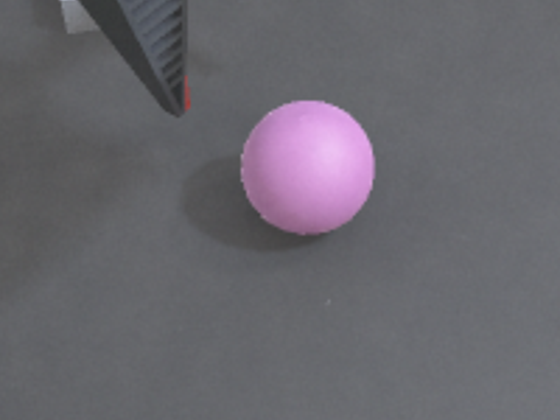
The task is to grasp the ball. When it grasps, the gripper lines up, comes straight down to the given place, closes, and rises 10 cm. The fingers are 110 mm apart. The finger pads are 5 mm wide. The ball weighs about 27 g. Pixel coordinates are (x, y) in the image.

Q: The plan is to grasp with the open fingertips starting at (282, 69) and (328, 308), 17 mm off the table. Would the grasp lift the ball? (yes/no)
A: yes
